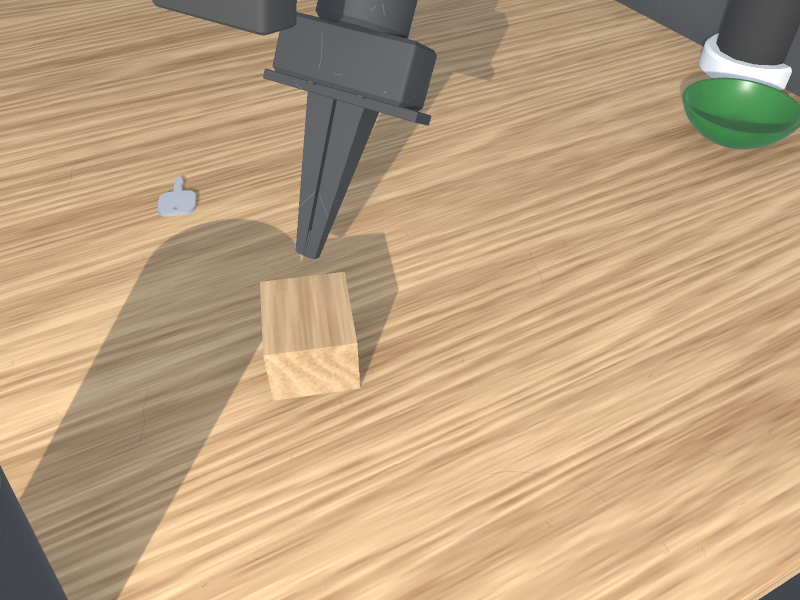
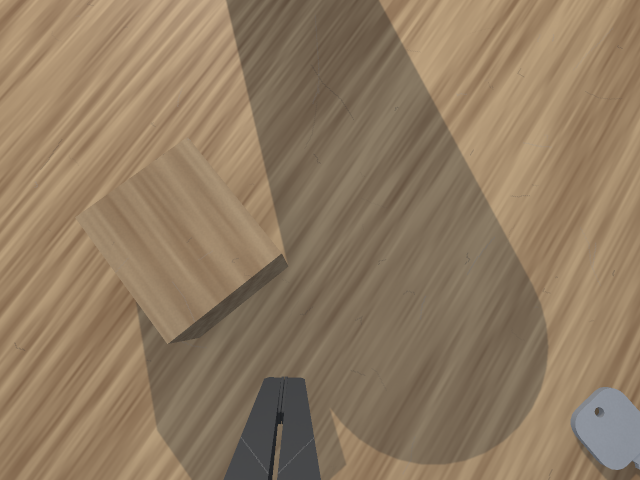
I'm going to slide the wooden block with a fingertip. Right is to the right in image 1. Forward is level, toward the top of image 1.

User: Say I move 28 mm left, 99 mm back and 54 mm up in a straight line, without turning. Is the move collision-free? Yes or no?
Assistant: Yes
